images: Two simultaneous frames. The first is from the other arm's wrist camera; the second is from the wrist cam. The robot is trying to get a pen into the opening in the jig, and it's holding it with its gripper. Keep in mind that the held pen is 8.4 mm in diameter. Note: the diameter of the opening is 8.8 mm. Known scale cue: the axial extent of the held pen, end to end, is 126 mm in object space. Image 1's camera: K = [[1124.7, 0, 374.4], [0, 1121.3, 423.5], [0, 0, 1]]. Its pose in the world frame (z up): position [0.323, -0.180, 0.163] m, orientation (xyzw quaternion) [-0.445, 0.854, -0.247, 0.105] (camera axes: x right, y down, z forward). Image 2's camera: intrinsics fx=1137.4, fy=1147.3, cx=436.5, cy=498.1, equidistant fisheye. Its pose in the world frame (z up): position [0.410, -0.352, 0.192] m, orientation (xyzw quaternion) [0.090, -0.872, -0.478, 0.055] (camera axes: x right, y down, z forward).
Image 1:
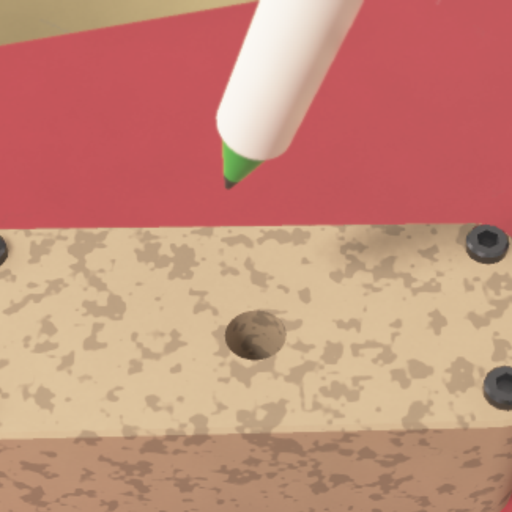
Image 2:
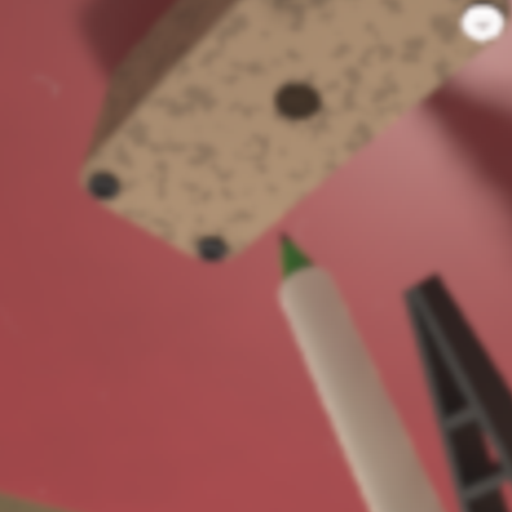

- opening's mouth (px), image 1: (255, 335)
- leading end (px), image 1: (227, 186)
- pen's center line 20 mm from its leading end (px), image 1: (270, 91)
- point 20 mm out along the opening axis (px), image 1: (247, 244)
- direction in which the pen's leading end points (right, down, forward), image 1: [-0.34, 0.30, 0.89]
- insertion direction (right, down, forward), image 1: [-0.04, 0.52, 0.86]
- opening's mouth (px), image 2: (297, 101)
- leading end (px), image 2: (281, 234)
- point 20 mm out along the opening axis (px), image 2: (288, 175)
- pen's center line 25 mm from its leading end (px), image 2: (329, 340)
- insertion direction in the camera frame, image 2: [-0.01, -0.84, 0.54]
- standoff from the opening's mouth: 3.19 cm
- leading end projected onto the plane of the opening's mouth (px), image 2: (296, 110)
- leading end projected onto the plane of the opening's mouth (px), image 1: (243, 341)
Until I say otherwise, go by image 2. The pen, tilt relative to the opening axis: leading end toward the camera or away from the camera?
away
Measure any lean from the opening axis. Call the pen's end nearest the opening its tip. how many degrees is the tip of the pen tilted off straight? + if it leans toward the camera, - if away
-7°
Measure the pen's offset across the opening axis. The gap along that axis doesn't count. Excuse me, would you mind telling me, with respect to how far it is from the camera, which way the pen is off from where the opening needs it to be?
Too far from the camera
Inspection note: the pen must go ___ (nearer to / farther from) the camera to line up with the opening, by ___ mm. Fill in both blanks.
Nearer to, 2.1 mm
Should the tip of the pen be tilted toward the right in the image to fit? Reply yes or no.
yes
